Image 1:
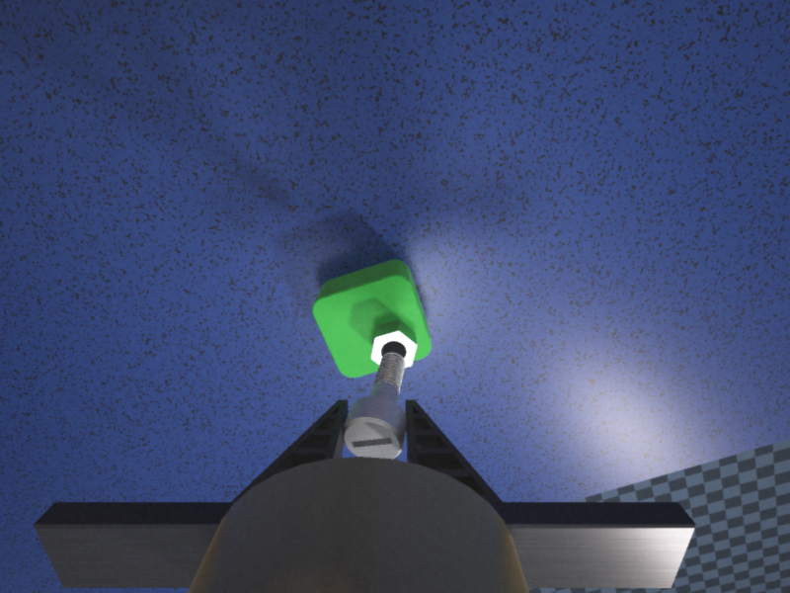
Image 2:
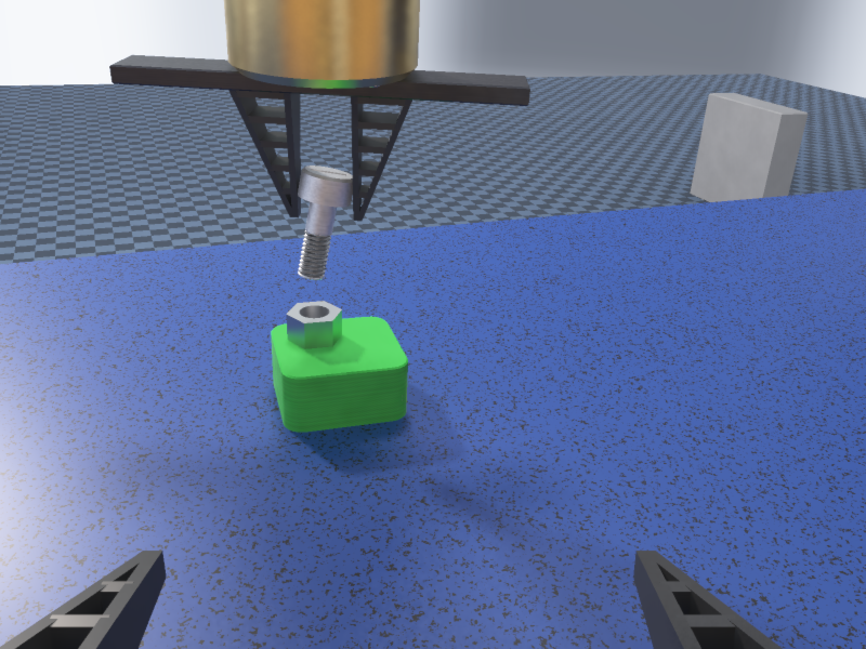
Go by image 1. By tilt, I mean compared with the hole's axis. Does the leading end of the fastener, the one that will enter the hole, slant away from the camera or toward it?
toward

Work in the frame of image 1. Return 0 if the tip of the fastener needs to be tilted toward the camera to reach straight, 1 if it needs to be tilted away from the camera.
1

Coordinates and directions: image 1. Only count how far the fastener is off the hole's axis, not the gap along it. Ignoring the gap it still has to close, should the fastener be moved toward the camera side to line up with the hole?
No

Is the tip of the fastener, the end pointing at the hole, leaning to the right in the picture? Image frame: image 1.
Yes
